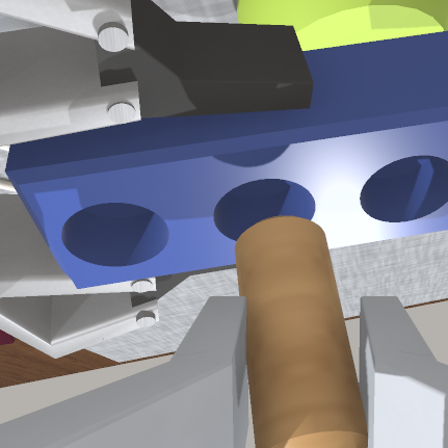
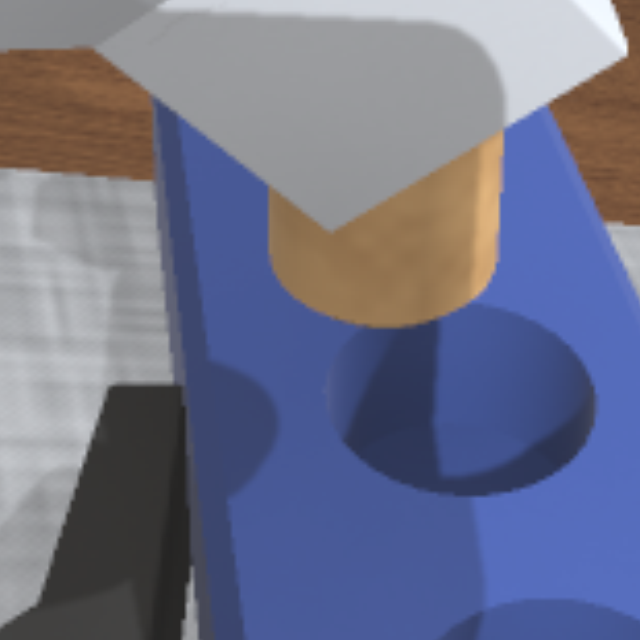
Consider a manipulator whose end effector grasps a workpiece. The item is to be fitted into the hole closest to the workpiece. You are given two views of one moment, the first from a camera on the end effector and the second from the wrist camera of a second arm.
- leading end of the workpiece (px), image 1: (279, 238)
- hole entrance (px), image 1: (264, 213)
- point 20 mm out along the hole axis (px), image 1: (277, 297)
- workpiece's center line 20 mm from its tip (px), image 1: (295, 335)
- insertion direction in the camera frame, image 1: [-0.15, -0.73, 0.67]
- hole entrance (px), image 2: (460, 392)
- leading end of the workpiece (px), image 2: (382, 266)
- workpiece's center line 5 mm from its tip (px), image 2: (383, 212)
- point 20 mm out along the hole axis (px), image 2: (470, 180)
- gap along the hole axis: 11.3 mm
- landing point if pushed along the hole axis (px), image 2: (380, 382)
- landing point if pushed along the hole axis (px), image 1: (272, 193)
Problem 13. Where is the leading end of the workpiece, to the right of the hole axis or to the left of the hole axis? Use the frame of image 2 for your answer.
left
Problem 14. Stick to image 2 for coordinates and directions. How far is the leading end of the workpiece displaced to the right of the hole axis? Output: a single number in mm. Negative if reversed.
-6.2
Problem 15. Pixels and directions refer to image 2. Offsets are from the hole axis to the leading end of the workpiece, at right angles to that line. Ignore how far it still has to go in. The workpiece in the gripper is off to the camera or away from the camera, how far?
Away from the camera, 0.6 mm.
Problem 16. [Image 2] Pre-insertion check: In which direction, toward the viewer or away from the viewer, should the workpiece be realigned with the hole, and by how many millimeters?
Toward the viewer, 0.6 mm
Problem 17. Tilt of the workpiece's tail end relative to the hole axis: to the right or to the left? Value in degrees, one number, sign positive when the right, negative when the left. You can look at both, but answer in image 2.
0
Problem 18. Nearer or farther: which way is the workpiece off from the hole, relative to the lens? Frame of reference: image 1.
Nearer
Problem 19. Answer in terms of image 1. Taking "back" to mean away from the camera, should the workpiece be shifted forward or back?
back
